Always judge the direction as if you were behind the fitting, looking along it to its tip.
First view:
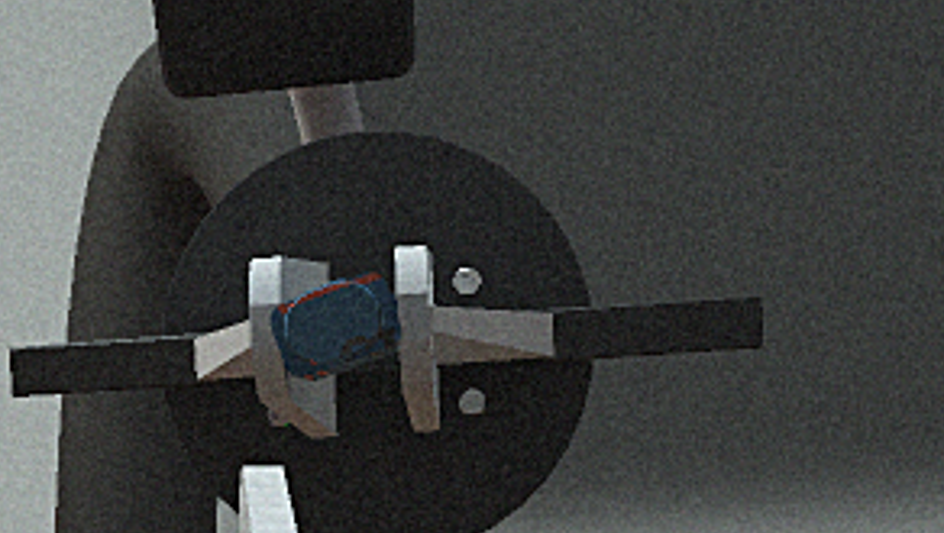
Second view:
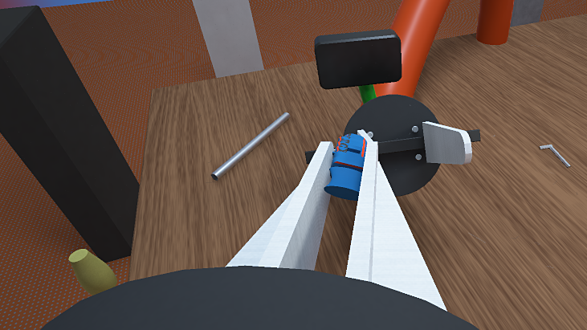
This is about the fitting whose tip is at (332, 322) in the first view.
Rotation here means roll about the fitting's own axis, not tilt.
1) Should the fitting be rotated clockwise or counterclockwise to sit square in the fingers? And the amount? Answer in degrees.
16° counterclockwise
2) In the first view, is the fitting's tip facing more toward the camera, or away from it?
Toward
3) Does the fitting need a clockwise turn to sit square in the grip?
No
